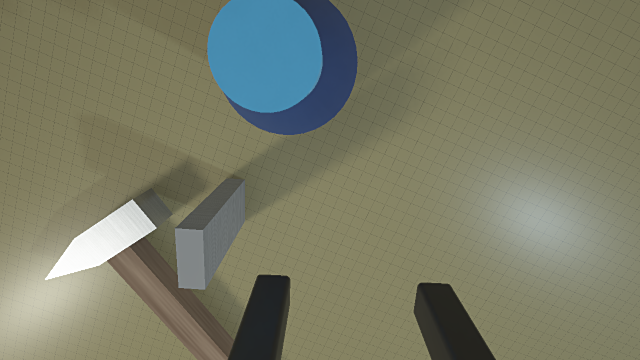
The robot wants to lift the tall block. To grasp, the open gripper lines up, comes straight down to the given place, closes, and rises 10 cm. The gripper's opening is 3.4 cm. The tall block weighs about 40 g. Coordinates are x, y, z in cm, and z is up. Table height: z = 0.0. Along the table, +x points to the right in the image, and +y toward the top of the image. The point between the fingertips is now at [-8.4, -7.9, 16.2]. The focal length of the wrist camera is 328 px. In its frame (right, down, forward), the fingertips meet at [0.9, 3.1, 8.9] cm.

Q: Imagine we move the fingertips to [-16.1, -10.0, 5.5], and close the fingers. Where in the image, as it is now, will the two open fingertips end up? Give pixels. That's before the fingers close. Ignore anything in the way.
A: [184, 212] and [239, 215]

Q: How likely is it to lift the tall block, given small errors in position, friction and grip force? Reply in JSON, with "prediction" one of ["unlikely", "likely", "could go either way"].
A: {"prediction": "likely"}

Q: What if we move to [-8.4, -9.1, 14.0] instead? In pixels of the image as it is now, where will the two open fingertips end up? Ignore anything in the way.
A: [297, 281] and [395, 286]

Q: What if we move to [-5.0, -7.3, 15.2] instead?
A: [408, 254] and [522, 260]
